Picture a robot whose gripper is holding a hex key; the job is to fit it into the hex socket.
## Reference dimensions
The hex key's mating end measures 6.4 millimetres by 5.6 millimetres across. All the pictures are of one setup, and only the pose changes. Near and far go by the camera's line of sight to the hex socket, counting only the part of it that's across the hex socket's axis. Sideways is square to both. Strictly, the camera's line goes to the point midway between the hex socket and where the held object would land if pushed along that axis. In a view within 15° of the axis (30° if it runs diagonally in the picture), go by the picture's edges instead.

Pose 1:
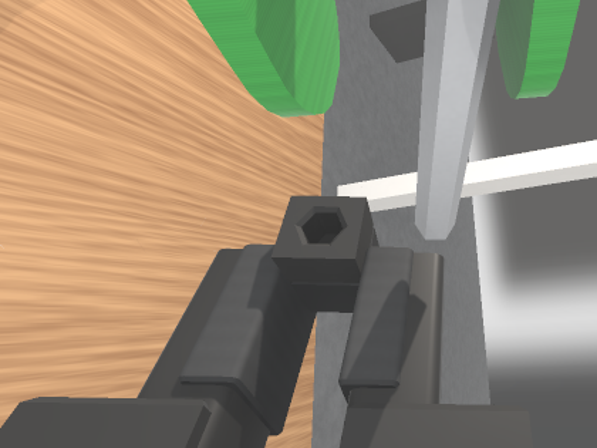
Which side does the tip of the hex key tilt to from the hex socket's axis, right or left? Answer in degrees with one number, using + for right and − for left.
-5

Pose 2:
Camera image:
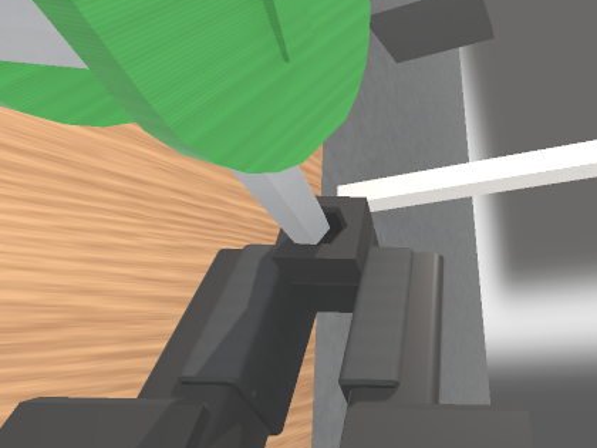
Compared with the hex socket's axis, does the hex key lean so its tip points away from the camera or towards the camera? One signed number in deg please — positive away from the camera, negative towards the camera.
14

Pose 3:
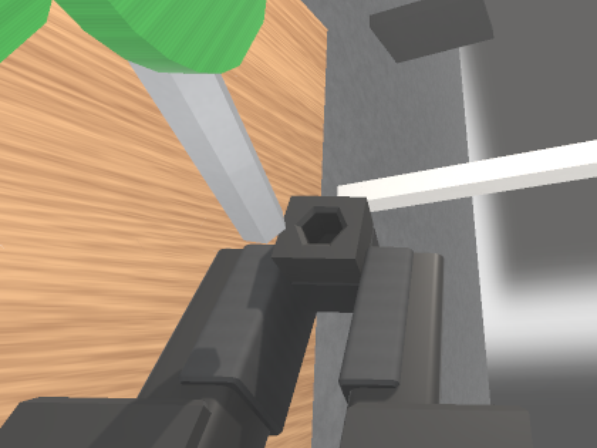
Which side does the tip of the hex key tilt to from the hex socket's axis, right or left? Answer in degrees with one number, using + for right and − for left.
-3

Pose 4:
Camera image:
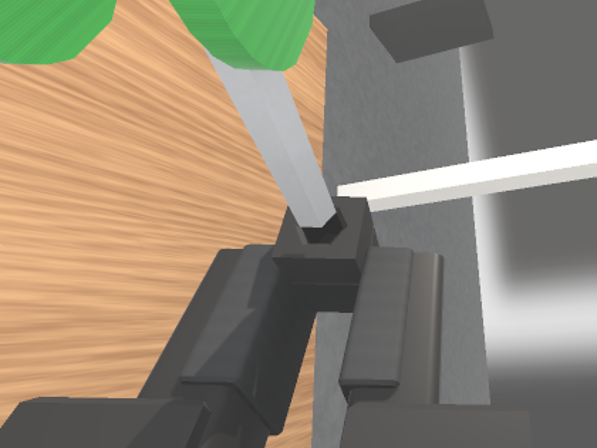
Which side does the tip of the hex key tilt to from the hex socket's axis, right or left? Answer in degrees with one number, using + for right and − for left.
0
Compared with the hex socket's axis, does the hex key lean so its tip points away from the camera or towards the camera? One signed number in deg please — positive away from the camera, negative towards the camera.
0

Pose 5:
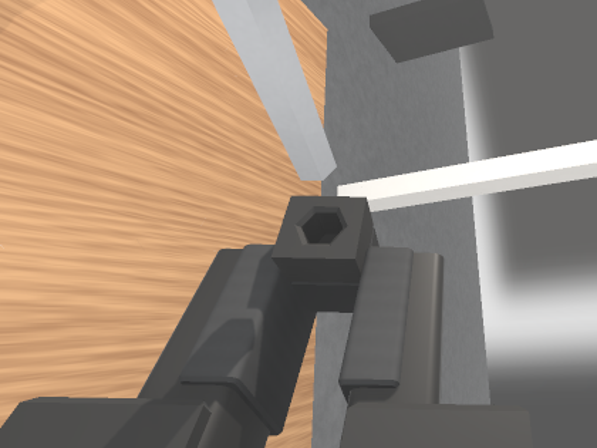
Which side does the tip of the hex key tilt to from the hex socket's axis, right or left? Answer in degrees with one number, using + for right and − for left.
1
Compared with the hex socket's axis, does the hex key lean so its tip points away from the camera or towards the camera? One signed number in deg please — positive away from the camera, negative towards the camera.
2
